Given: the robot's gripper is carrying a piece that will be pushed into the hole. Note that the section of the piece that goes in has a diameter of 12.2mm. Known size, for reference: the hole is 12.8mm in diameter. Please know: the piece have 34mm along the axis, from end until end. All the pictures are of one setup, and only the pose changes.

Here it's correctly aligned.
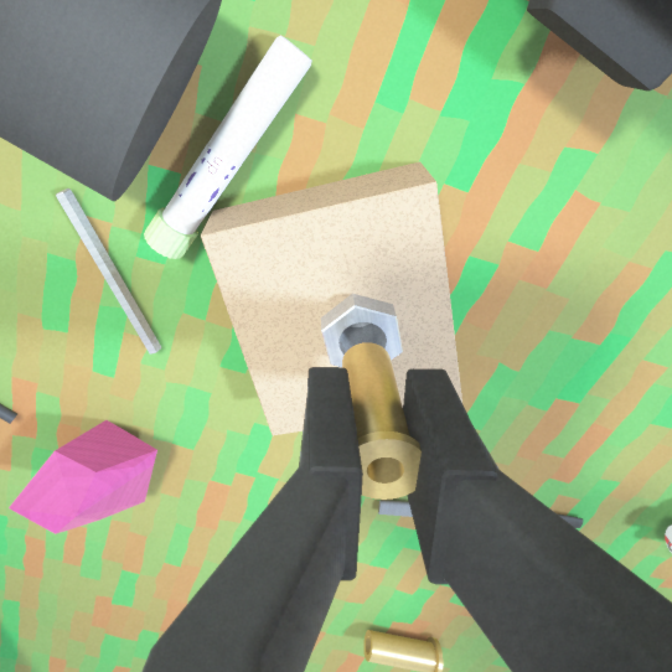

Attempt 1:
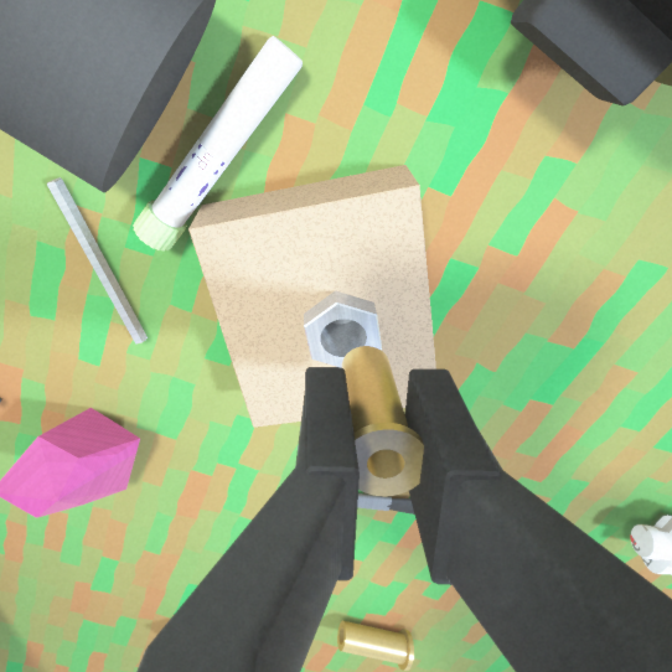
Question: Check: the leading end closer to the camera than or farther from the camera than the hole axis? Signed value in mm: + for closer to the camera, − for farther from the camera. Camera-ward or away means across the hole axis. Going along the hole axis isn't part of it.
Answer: -1.0

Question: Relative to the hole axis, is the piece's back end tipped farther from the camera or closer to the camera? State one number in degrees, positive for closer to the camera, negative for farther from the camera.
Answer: +5
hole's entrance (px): [343, 338]

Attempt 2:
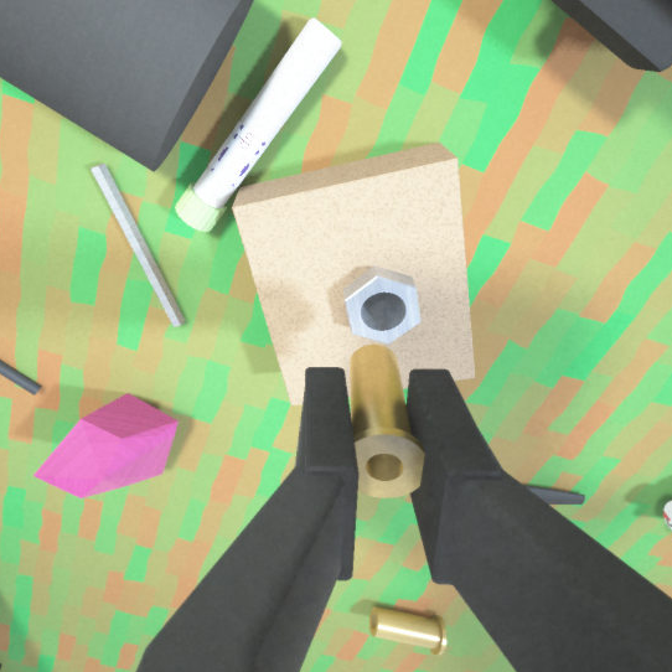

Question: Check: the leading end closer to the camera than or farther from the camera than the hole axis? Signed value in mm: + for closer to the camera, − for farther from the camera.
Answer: -2.8

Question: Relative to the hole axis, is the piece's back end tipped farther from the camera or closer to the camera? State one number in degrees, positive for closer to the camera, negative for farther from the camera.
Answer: +3
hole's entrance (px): [383, 311]

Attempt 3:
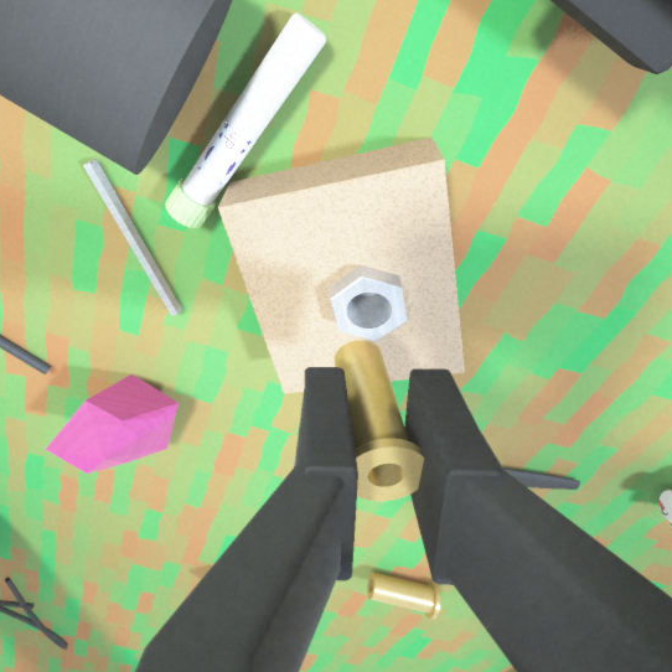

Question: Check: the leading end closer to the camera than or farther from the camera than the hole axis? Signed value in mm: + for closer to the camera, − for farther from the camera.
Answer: 0.0
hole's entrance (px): [368, 310]
